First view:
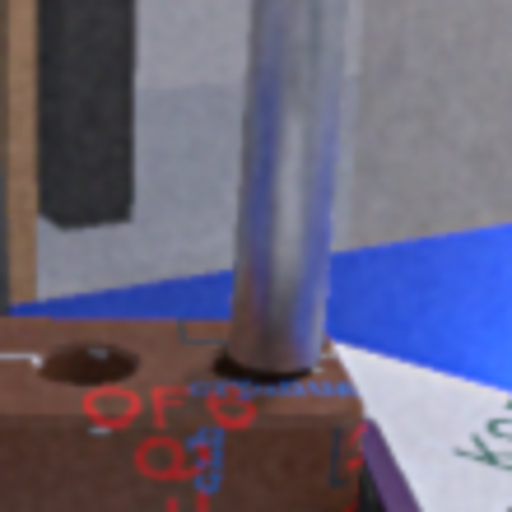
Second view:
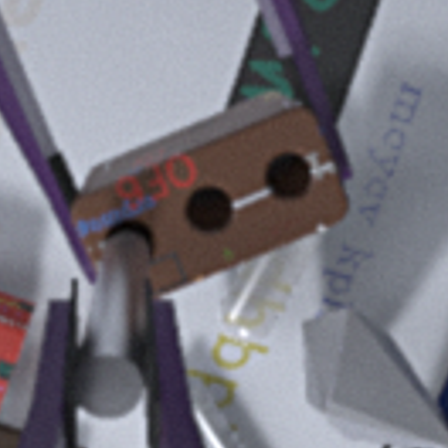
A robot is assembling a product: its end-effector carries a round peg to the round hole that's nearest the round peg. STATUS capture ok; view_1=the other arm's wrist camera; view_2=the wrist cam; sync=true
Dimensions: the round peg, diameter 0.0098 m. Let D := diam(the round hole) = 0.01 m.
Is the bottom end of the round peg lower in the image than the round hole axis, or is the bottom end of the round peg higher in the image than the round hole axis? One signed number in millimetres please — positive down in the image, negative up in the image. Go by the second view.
+2.8
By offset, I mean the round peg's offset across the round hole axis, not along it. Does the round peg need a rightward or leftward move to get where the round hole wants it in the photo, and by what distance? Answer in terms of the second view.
Rightward, 0.9 mm
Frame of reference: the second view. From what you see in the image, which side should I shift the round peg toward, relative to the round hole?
The right
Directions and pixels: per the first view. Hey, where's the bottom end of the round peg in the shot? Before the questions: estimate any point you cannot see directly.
(274, 353)
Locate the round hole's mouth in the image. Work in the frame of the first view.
(259, 363)
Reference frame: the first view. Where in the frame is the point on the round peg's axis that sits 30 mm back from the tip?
(296, 66)
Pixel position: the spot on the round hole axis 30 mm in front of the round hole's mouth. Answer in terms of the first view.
(275, 71)
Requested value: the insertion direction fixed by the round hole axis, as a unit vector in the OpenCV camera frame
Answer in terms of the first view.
[-0.03, 0.94, 0.33]
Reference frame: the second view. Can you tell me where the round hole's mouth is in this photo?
(130, 242)
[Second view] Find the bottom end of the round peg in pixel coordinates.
(126, 255)
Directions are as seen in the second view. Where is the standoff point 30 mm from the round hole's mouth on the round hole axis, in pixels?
(126, 285)
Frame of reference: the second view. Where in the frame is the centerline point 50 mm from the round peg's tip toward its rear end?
(113, 346)
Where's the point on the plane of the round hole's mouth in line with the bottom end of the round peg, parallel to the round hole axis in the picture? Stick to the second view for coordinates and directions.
(126, 255)
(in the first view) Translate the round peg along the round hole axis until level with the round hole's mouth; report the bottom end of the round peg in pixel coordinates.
(274, 354)
